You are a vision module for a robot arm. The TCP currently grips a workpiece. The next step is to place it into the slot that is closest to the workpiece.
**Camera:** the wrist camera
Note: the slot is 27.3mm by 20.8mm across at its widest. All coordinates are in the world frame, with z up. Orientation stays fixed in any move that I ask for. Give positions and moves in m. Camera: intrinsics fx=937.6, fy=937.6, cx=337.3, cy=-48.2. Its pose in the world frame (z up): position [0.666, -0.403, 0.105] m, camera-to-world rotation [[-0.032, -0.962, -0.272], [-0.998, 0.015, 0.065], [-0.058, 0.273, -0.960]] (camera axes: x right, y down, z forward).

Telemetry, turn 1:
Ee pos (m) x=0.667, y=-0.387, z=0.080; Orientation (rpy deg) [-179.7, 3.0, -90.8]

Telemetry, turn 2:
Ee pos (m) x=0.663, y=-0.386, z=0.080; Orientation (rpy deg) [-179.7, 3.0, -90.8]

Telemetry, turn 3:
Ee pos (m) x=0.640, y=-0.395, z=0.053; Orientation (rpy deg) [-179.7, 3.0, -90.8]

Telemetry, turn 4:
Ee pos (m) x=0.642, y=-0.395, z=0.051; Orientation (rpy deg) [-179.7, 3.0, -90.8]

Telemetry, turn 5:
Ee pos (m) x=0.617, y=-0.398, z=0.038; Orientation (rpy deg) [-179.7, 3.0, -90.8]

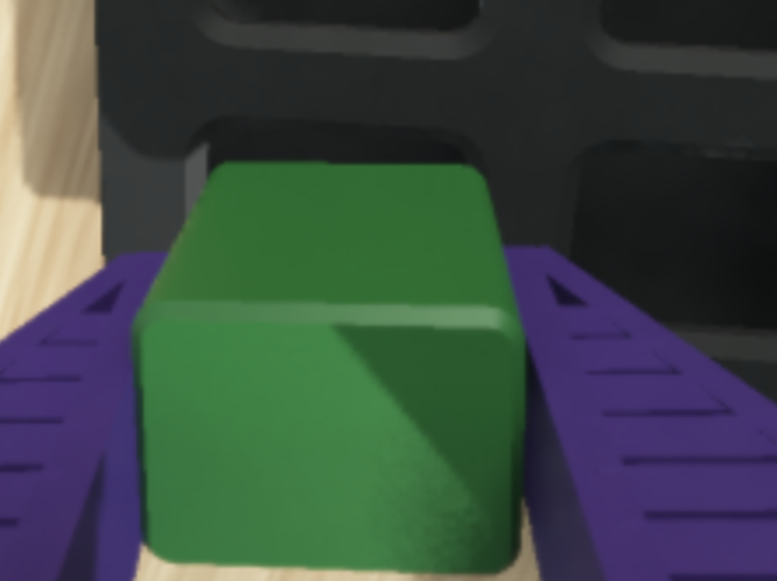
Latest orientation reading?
[-179.7, 3.0, -90.8]
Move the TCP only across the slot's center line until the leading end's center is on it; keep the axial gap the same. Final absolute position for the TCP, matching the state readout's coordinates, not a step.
x=0.613, y=-0.396, z=0.038
